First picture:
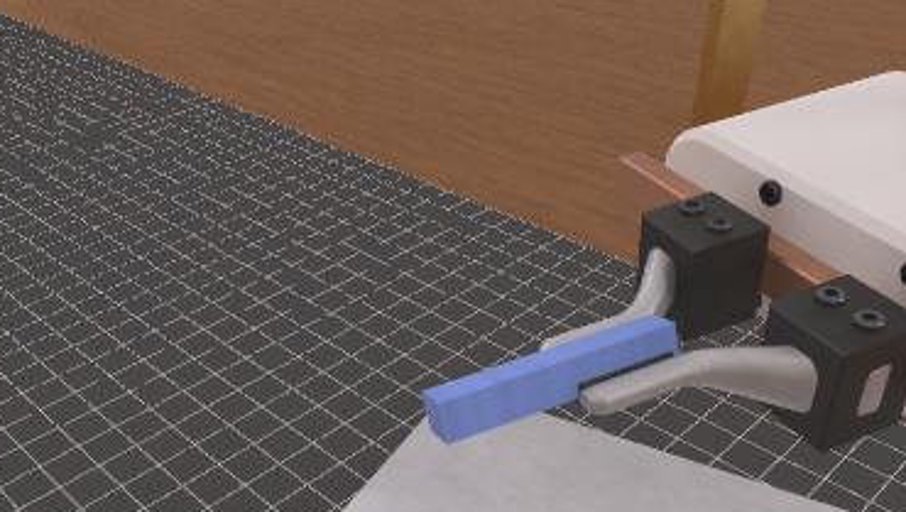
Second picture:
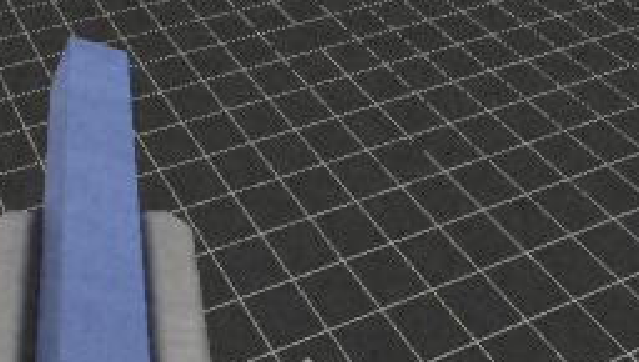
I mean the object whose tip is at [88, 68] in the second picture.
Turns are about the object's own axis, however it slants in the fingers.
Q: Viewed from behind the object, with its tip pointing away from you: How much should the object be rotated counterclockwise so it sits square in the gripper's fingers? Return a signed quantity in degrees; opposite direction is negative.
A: 18.9
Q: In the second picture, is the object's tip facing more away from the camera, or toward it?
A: away
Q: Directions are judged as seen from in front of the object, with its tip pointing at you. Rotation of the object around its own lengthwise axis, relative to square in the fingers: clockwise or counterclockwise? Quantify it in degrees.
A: counterclockwise, 18.9 degrees
